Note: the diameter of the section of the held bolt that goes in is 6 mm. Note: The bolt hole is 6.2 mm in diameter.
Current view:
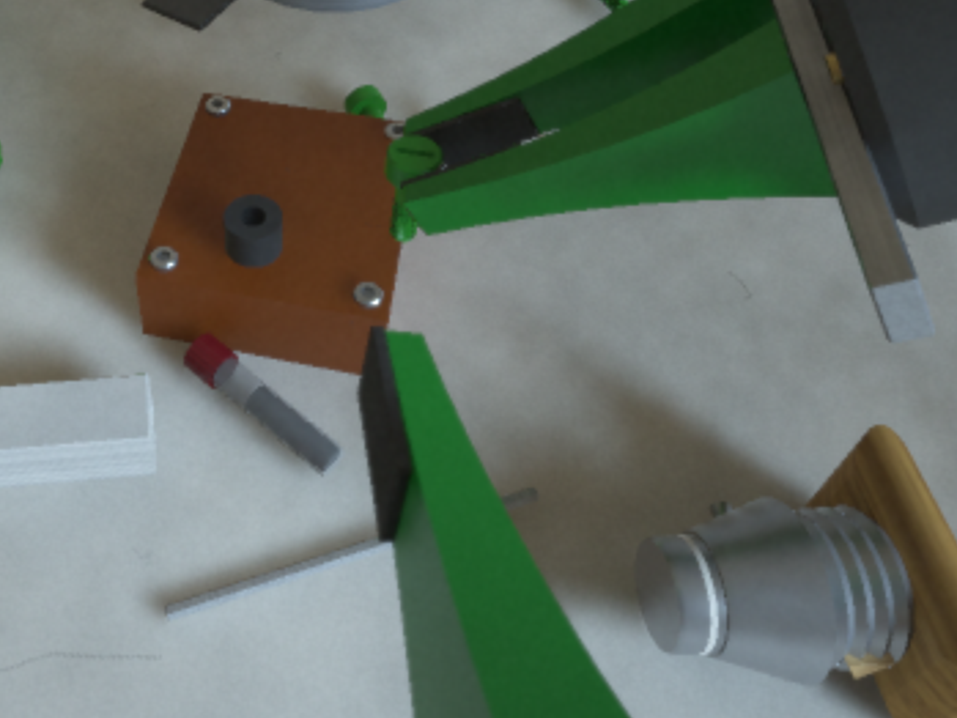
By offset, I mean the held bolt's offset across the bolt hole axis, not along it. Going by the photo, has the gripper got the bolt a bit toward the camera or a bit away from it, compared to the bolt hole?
A bit toward the camera, 6.4 mm.
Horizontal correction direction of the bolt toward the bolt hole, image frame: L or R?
L
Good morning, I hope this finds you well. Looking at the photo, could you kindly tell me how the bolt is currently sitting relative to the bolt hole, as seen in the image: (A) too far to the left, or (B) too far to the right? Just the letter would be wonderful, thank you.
B
